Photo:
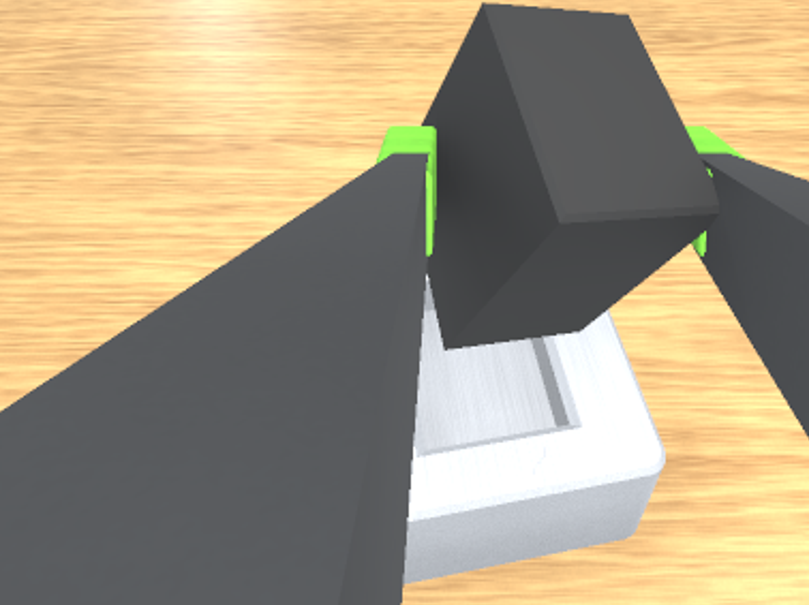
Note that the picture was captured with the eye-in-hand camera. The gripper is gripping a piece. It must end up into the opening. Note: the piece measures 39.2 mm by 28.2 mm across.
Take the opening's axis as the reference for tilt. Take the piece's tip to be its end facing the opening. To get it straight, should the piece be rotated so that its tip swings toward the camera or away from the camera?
Toward the camera
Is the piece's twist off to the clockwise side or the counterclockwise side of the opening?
counterclockwise
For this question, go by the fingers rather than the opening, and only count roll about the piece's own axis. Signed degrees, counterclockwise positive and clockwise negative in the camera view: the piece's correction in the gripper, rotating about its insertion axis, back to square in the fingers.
-14°
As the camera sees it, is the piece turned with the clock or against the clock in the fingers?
against
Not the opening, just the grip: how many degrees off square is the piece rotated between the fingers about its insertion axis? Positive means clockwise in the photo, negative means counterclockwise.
-14°
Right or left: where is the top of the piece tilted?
right
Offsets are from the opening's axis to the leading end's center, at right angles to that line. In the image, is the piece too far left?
No
